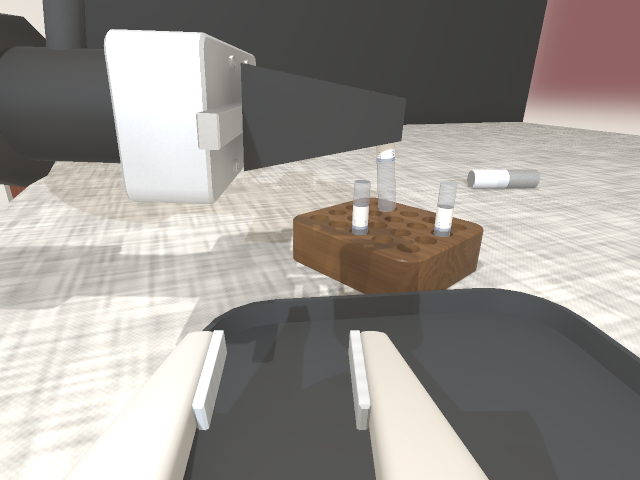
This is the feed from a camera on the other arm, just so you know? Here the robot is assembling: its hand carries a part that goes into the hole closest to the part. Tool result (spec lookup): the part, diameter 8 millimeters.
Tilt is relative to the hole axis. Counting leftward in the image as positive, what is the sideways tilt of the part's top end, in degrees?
6°
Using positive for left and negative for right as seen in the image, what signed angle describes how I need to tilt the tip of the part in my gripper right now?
6°
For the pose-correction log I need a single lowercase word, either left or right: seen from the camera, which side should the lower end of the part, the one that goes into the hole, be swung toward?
left
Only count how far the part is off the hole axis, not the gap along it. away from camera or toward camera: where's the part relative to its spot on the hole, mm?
toward camera, 3 mm
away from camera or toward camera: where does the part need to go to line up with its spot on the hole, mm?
away from camera, 3 mm
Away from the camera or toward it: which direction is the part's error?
Toward the camera.
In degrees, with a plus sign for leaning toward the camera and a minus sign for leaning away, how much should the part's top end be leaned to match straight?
-8°
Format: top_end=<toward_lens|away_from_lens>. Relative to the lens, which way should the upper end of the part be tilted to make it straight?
top_end=away_from_lens
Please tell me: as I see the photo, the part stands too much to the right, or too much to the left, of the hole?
Too much to the right
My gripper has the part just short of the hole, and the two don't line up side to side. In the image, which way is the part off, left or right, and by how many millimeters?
Right, 1 mm
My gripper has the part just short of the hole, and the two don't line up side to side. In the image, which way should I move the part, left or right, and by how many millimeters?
Left, 1 mm
